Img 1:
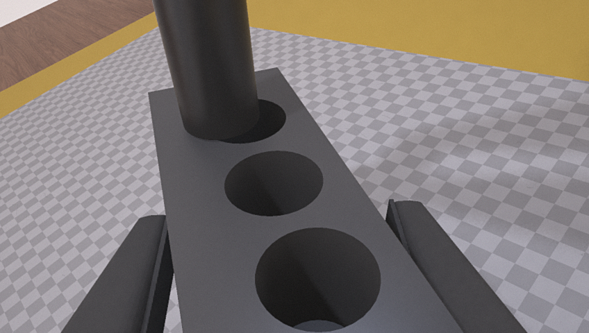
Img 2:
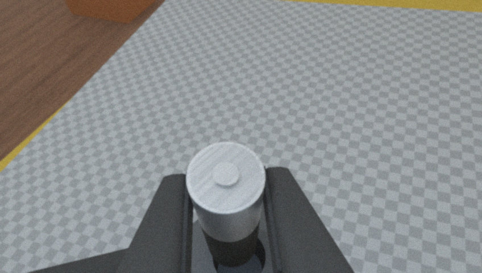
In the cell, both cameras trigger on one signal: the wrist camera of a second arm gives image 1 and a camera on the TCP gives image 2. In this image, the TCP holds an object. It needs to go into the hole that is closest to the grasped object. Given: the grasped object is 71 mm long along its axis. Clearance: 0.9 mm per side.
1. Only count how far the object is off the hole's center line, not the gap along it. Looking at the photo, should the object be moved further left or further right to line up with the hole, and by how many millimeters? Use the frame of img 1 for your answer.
Further right, 6.4 mm
